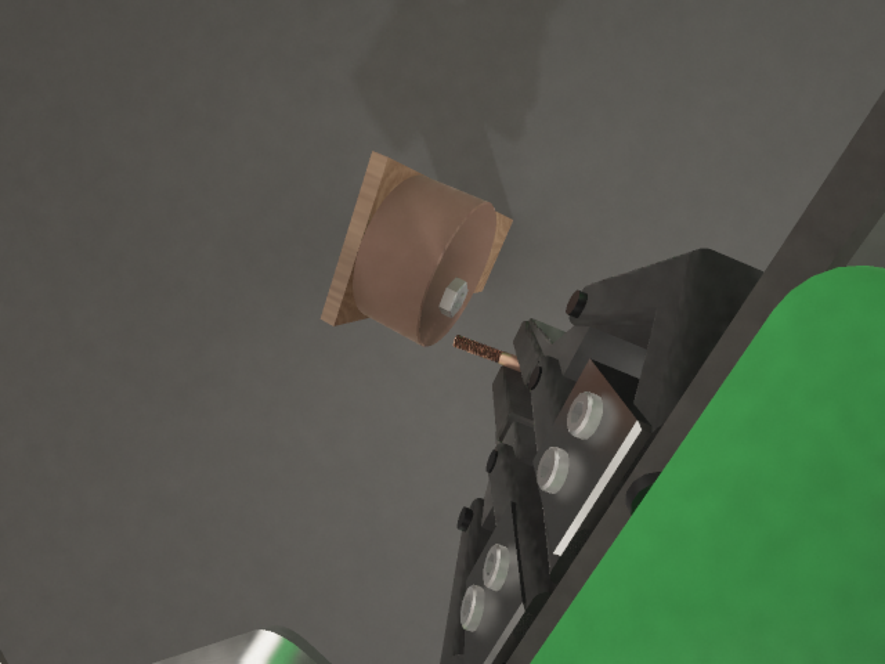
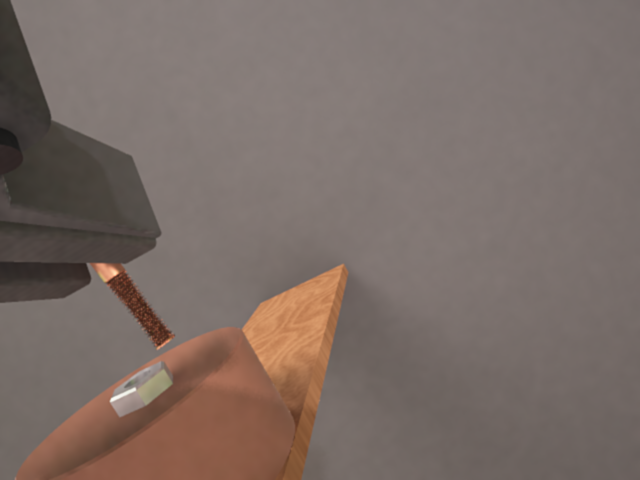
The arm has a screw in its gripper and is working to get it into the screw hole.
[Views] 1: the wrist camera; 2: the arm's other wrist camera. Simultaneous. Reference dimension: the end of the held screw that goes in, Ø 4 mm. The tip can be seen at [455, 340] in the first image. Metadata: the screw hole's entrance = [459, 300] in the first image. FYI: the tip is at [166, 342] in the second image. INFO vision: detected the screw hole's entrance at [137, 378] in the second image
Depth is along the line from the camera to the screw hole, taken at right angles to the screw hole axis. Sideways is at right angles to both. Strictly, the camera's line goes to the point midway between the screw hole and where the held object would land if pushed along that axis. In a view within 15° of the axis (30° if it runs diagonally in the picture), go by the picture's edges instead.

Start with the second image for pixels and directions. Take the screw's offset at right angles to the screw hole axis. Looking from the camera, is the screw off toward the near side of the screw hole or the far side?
Near side
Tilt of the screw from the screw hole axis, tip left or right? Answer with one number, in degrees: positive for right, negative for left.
+5
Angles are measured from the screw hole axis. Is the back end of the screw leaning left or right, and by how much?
Left, 5°
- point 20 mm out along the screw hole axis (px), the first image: [521, 331]
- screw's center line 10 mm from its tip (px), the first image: [487, 352]
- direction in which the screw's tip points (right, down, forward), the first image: [-0.90, -0.33, 0.29]
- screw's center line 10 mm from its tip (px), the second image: [130, 295]
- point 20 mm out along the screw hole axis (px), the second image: [78, 285]
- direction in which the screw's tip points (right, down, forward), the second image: [0.58, 0.81, 0.09]
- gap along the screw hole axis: 4.2 mm
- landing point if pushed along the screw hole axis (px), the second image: [178, 363]
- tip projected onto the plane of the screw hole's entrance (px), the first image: [443, 334]
